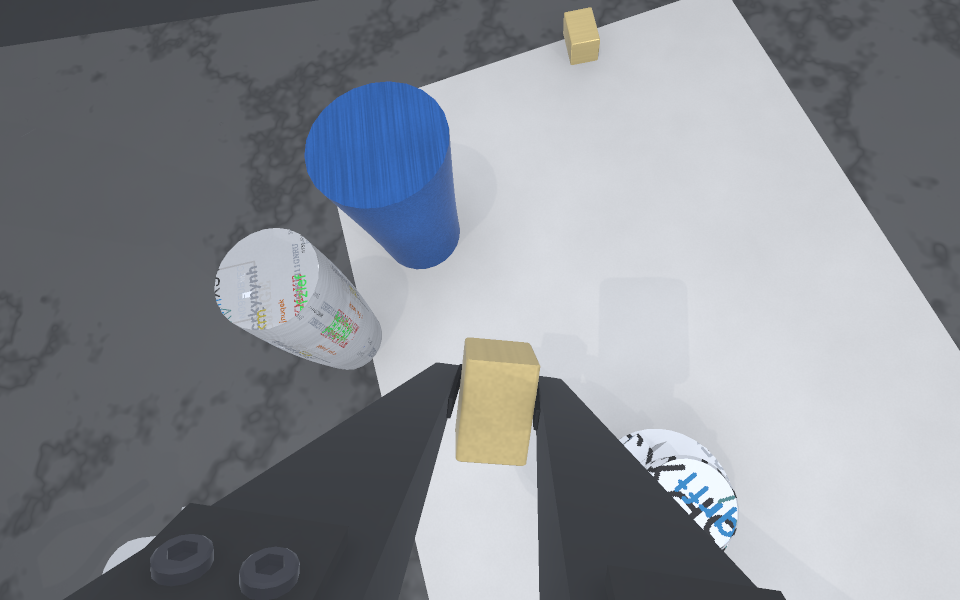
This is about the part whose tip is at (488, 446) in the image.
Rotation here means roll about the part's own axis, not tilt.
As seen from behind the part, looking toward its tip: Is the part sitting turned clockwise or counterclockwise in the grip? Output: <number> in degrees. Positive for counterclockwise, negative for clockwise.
8
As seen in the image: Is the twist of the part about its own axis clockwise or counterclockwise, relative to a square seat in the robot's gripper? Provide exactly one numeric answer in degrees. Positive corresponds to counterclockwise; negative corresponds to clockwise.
8
